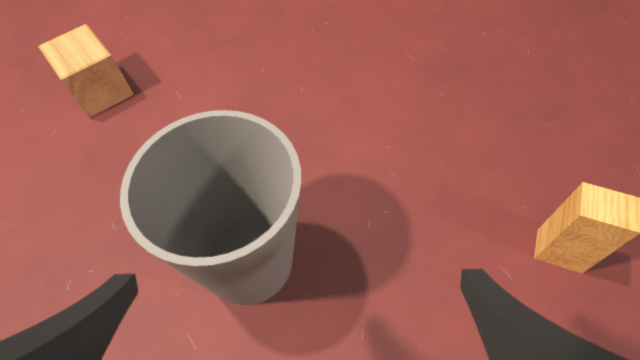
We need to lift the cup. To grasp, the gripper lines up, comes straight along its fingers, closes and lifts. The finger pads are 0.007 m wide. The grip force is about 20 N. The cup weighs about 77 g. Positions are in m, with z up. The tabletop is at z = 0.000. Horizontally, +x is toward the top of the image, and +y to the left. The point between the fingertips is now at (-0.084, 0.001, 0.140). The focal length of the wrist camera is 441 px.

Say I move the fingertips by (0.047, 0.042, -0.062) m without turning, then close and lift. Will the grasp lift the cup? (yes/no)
yes

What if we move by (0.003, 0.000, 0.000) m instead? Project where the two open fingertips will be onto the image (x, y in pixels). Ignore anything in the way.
(138, 274) and (459, 270)

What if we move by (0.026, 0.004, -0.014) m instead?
(156, 225) and (428, 221)

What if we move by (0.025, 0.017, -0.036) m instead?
(143, 251) and (388, 247)

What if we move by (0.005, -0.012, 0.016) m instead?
(161, 245) and (514, 240)
